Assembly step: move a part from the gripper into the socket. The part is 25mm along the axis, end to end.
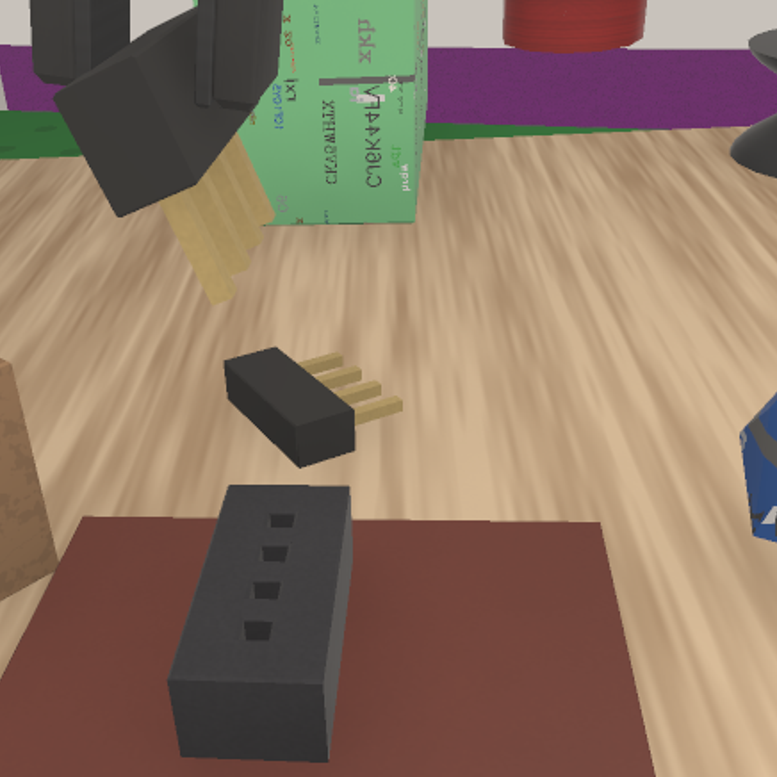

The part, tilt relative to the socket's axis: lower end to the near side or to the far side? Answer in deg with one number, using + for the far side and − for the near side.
-5
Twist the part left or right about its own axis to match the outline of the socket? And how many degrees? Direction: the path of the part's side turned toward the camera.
Right, 2°
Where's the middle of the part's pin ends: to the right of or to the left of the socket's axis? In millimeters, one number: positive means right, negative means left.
1.0
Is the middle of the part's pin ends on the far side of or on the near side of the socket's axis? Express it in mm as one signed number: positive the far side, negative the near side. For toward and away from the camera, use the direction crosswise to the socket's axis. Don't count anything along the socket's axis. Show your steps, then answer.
Lower end at [246, 256], socket at [269, 569]
Gap along the axis ≈ 41.1 mm
Pushed straight in, it lands at [274, 548]
Its miss has a component of 20.4 px to the far side
Scale that way ≈ 4.38 px/mm
Offset = 20.4 / 4.38 = 4.7 mm
Final answer: 4.7
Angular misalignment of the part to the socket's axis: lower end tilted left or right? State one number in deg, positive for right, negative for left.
21
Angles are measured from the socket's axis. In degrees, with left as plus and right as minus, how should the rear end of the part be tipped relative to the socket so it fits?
-21°
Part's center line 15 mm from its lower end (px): [185, 131]
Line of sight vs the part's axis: 76°
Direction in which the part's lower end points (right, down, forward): [0.41, 0.78, 0.47]
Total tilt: 21°
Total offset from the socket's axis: 4.8 mm
